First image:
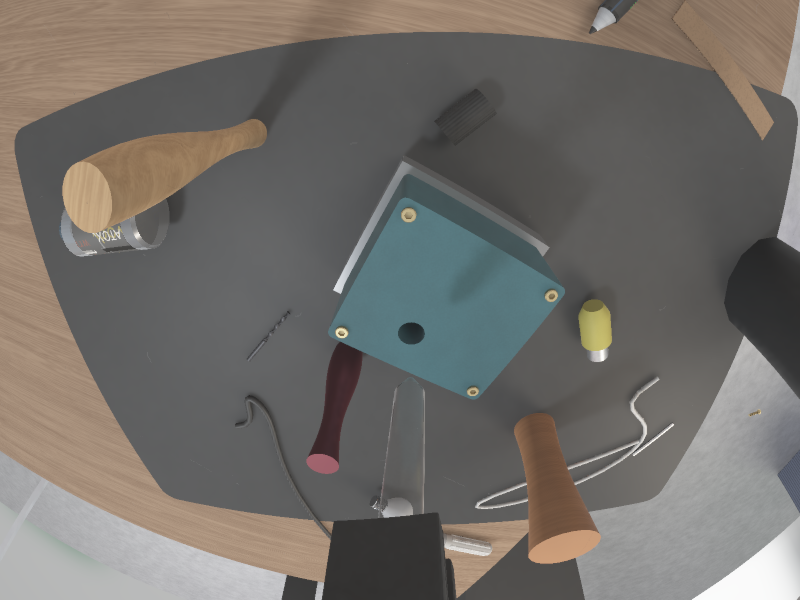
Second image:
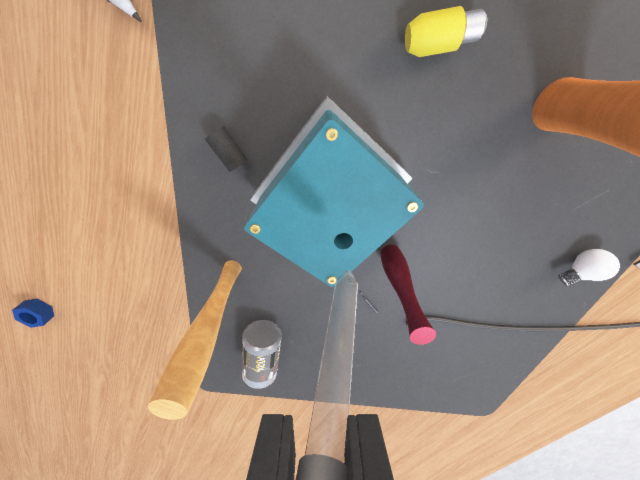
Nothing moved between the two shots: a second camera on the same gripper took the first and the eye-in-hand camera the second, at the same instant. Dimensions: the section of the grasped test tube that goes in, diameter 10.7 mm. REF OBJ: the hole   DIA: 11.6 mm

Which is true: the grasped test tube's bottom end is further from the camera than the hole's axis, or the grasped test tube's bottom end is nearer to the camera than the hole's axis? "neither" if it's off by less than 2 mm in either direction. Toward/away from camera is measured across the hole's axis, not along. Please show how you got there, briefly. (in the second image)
The second image: tip at (348, 272), hole at (343, 241)
The first image: tip at (410, 380), hole at (411, 333)
Let g be the gap along the axis, d the offset away from the second image's camera, and s the offset to the right in the second image
s ≈ 0.1 mm
In the second image it looks 16.0 mm out along the axis: 0.52 g + 0.85 d = 16.0
In the first image it looks 0.2 mm across the axis (right is positive): -0.93 d + 0.36 s = 0.2
Solving: g = 31.1 mm, d = -0.2 mm
Final answer: neither
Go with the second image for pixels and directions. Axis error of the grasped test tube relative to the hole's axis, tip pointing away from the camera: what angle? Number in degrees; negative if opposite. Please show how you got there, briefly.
Tip at (348, 272)
50 mm back along its center line: (337, 357)
If it were straight, that would be at (360, 360)
The difference has a component of 3.6 px nearer to the camera
At about 1.8 px/mm, that's 3.6 / 1.8 = 2.0 mm
Its back end leans asin(2.0 / 50) = 2° that way, so its tip points further from the camera
Final answer: 2
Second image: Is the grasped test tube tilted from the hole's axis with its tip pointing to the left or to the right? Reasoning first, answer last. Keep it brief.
Tip at (348, 272)
50 mm back along its center line: (337, 357)
If it were straight, that would be at (360, 360)
The difference has a component of 22.3 px to the left
At about 2.84 px/mm, that's 22.3 / 2.84 = 7.9 mm
Its back end leans asin(7.9 / 50) = 9° that way, so its tip points to the right
Final answer: Right
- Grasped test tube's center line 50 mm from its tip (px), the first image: (403, 476)
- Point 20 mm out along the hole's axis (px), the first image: (410, 362)
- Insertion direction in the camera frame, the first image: [0.04, -0.49, 0.87]
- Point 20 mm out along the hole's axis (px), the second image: (346, 260)
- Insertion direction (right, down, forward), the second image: [0.00, -0.52, 0.86]
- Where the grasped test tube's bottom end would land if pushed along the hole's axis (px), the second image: (343, 240)
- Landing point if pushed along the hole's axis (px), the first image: (411, 333)
